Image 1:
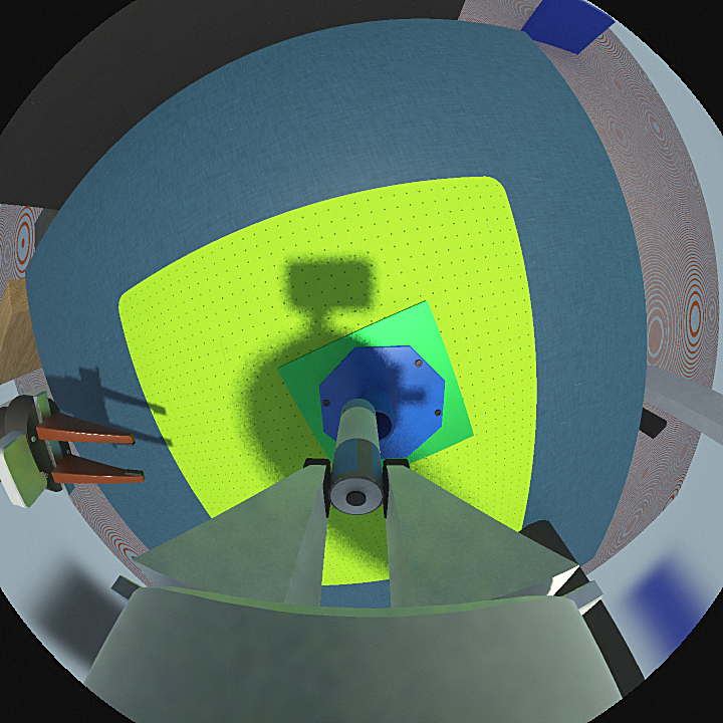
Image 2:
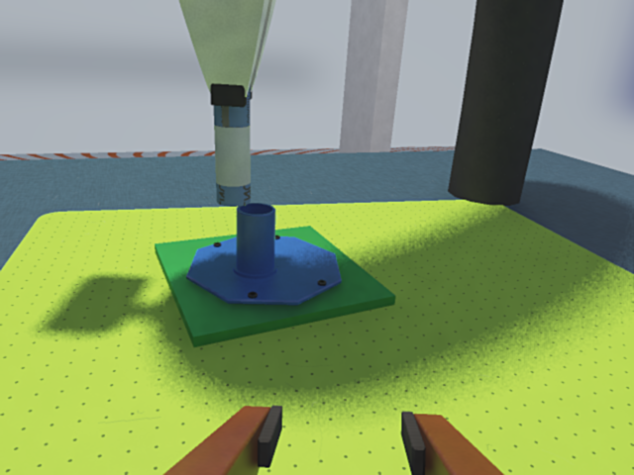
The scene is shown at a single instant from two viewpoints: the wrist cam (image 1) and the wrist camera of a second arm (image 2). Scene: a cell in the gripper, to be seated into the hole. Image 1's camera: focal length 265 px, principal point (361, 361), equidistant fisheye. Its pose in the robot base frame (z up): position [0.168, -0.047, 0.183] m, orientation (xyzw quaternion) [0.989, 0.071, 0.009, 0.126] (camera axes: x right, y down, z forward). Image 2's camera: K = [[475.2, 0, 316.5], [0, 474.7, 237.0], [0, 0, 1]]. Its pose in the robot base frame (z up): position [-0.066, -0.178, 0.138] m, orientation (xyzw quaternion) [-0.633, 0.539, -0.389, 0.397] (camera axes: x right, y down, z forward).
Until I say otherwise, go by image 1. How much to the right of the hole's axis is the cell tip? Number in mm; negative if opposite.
-9.3
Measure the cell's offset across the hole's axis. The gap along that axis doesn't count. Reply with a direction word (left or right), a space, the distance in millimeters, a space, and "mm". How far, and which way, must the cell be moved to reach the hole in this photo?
right 9.3 mm
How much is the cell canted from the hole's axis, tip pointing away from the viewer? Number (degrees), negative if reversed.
1
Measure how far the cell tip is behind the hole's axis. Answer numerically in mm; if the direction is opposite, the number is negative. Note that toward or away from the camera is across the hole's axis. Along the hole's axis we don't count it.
-11.9
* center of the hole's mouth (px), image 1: (375, 426)
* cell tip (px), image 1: (358, 414)
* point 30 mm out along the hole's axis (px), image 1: (378, 455)
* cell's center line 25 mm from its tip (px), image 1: (357, 437)
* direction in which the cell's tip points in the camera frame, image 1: [0.00, -0.24, 0.97]
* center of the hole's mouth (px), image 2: (256, 208)
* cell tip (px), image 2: (233, 201)
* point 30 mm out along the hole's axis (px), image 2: (257, 157)
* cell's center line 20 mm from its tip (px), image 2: (233, 165)
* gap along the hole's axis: 6.9 mm
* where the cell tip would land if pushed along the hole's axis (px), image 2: (233, 213)
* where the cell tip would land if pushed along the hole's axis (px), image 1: (358, 408)
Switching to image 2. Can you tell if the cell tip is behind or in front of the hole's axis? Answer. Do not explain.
in front
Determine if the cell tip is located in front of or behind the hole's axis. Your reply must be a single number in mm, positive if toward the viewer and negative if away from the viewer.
8.5
